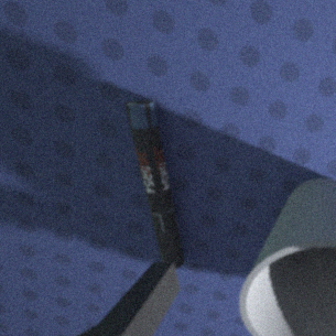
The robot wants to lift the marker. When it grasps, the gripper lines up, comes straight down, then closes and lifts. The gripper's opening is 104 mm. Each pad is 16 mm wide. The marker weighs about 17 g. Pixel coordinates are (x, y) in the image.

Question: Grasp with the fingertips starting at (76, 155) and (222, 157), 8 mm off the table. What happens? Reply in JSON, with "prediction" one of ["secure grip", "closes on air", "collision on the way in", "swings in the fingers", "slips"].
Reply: {"prediction": "secure grip"}
